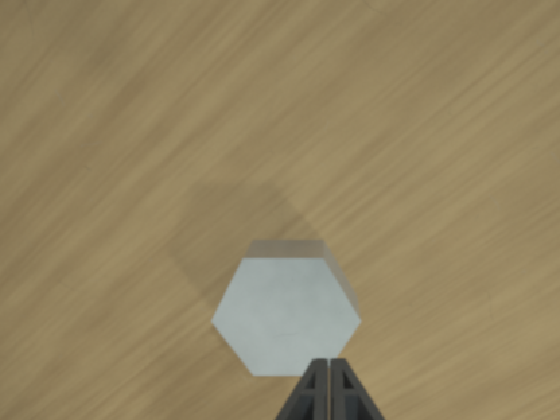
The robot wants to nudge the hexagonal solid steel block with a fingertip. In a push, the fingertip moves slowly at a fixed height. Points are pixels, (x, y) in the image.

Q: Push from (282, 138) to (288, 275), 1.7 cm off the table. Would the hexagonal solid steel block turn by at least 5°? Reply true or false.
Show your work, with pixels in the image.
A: In the image, it goes mostly down.
The center of mass is at (288, 308). Projected to the push's height, it's at (287, 312).
The push's line passes through the center of mass.
Pushing down, through the center of mass, slides it with almost no turn.
Answer: false
